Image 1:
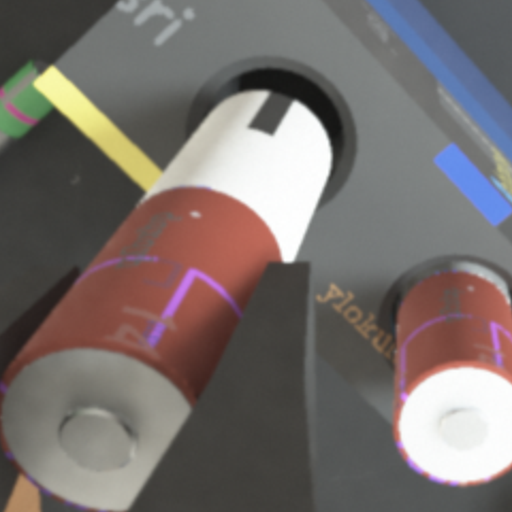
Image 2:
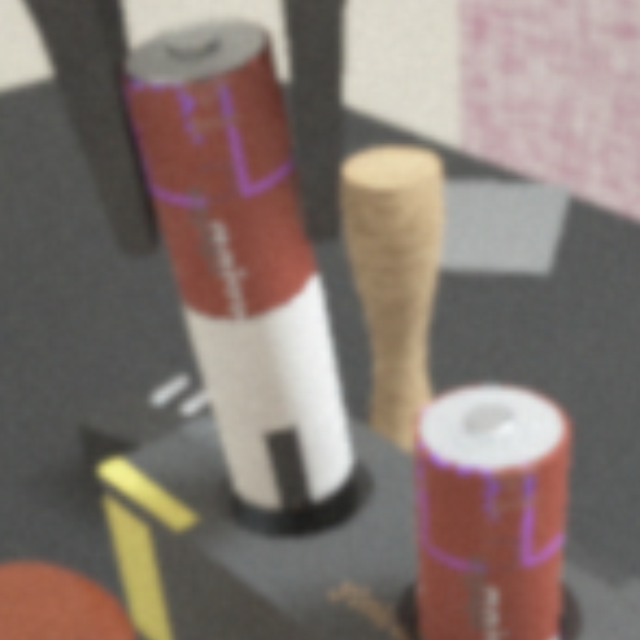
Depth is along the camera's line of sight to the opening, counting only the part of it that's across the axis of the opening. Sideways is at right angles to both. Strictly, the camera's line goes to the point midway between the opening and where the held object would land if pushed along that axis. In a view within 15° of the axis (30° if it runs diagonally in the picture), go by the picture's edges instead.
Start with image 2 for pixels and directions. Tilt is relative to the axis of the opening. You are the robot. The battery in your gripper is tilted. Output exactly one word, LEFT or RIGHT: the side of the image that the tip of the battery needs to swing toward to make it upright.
LEFT

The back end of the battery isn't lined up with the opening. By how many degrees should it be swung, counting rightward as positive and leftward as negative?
+5°

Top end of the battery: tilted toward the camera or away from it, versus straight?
Toward

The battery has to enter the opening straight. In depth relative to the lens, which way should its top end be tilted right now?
Away from the lens
